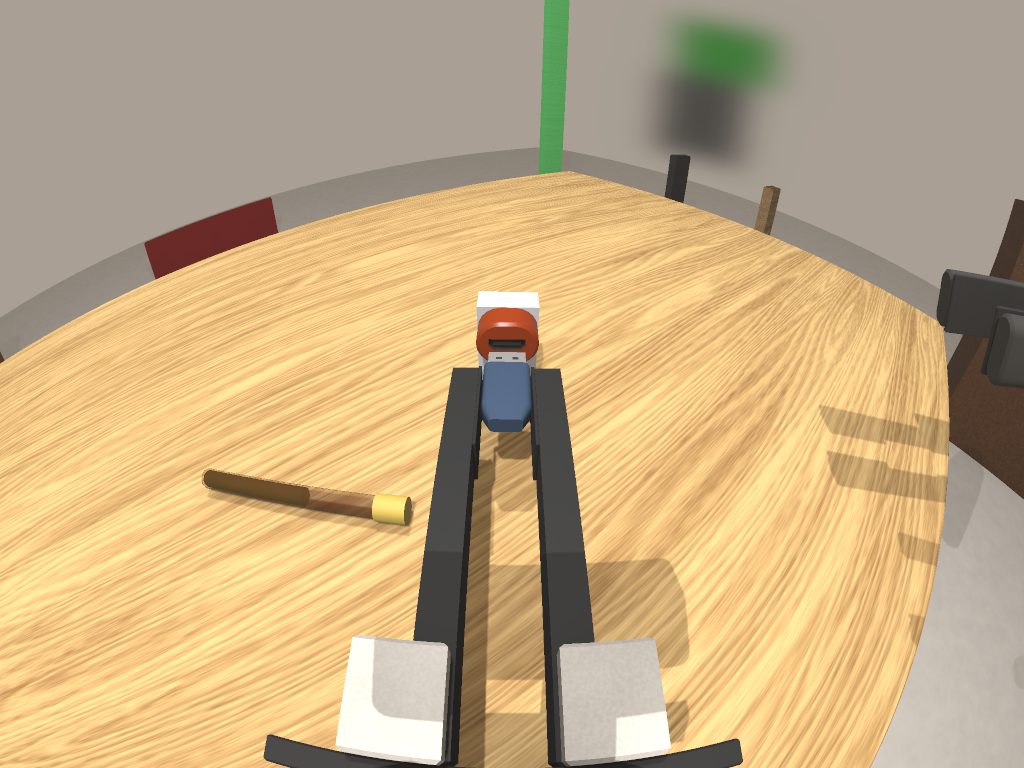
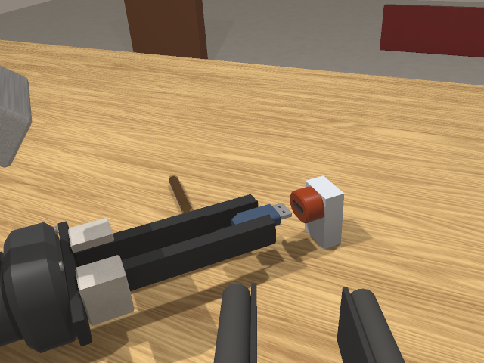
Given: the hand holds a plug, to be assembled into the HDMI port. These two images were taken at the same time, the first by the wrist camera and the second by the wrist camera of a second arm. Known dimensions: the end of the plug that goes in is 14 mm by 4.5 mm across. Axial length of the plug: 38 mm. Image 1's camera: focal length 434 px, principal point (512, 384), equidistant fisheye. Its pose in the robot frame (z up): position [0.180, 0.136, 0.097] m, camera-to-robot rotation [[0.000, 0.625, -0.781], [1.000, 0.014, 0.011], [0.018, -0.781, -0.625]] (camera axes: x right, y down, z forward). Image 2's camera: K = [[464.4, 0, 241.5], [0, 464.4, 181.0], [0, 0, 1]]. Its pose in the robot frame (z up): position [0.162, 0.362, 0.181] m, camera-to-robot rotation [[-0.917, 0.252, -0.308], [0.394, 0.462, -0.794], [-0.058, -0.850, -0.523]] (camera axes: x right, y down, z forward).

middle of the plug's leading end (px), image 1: (507, 356)
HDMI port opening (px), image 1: (506, 344)
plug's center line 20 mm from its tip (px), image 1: (506, 389)
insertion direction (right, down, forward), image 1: [0.00, -0.62, 0.78]
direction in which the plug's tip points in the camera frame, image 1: [0.00, -0.63, 0.78]
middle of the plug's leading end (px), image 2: (287, 210)
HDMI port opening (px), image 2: (297, 207)
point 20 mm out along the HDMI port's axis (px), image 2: (271, 215)
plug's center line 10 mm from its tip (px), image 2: (273, 214)
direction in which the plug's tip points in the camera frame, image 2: [0.92, -0.25, 0.31]
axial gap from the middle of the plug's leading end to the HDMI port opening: 8.1 mm
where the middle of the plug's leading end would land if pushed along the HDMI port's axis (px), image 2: (297, 207)
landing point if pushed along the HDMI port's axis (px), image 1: (507, 344)
